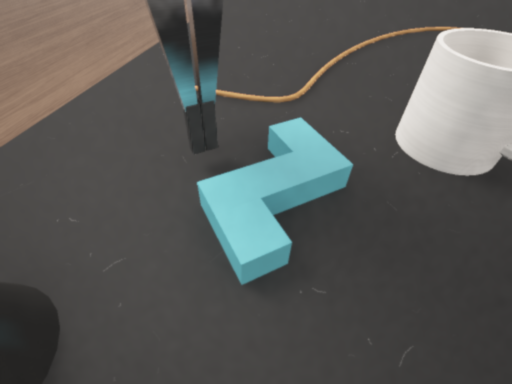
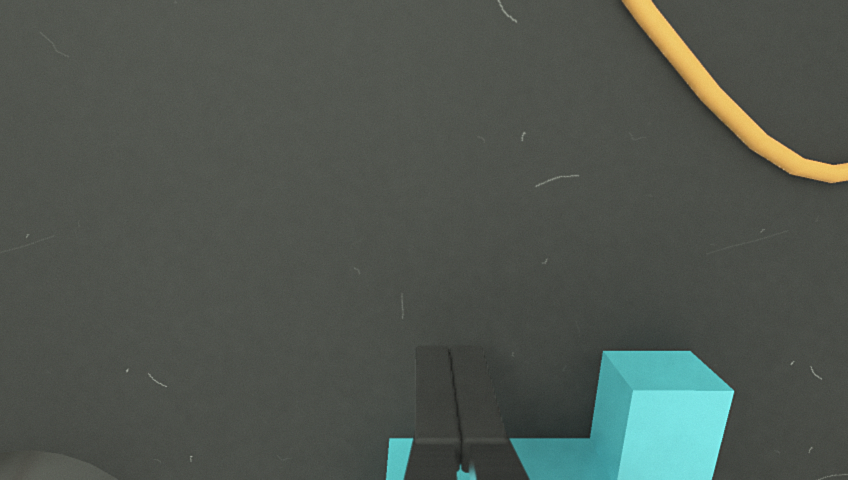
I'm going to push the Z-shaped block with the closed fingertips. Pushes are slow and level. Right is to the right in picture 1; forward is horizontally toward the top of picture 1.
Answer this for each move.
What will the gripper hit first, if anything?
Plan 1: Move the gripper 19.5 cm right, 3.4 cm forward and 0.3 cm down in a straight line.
The Z-shaped block
